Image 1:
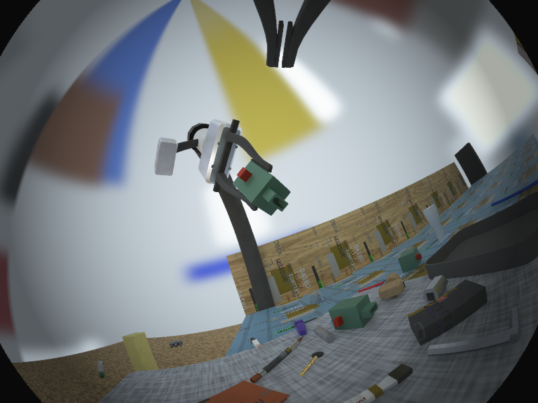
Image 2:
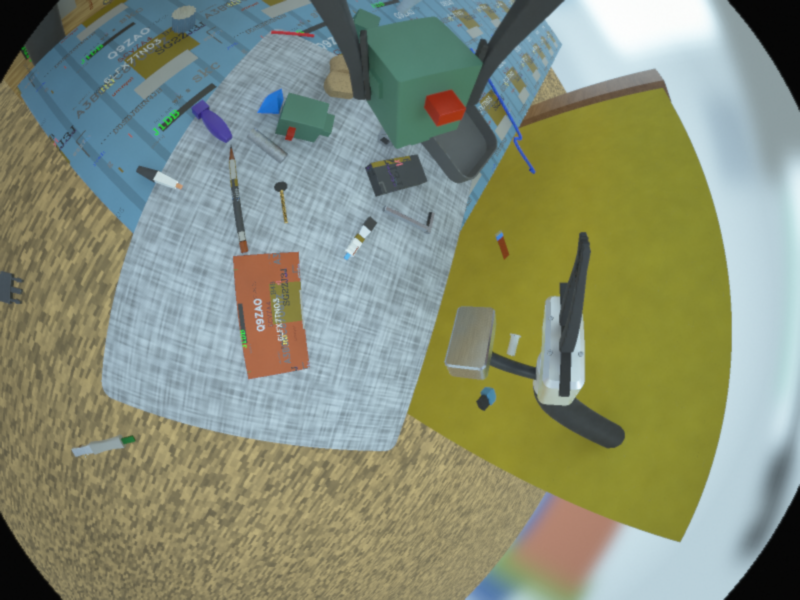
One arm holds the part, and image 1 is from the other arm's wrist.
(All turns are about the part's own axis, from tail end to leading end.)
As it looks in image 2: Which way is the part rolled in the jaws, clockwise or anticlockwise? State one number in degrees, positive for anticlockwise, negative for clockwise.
25
